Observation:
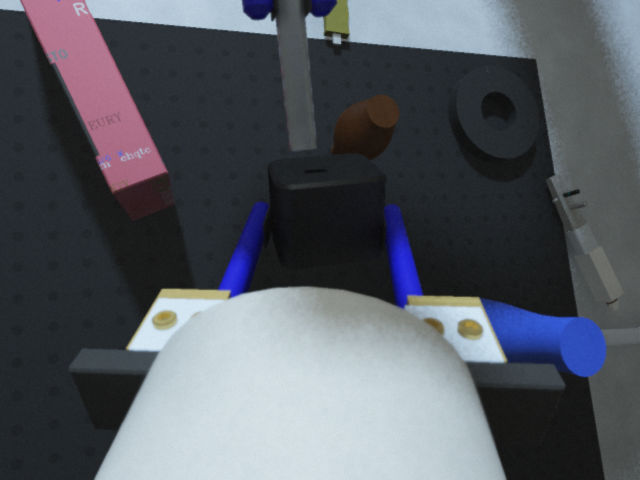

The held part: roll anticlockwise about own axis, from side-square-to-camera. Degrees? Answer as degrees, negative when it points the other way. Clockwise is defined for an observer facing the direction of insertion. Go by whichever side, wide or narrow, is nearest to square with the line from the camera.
-8
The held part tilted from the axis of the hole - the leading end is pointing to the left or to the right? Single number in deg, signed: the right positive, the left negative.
4
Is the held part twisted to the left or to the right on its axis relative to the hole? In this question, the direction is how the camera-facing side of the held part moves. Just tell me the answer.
Left
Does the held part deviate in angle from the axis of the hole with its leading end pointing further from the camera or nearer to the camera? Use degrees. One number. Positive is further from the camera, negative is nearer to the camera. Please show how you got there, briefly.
If it were straight, the held part would be seen about 74° from end-on
It's seen about 86° from end-on
Its back end leans 86 - 74 = 12° further from the camera, so its leading end points nearer to the camera
Answer: -12
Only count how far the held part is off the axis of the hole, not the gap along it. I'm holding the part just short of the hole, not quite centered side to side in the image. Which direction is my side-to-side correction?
Rightward.
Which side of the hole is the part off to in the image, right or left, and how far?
Left, 3.1 mm
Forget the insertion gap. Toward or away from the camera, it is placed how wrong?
Too much toward the camera
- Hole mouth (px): (315,171)
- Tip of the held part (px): (303,151)
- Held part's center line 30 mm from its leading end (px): (290,22)
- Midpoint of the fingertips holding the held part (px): (291,15)
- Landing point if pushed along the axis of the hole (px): (305,196)
